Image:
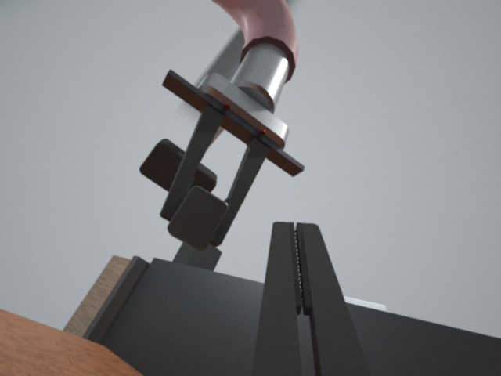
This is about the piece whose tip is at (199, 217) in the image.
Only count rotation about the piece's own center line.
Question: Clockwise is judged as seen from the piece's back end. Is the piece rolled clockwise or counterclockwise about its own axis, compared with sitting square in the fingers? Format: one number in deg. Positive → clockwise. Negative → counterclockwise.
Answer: -2
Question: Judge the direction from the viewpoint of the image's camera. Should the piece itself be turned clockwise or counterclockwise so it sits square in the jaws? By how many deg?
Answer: counterclockwise, 2 degrees
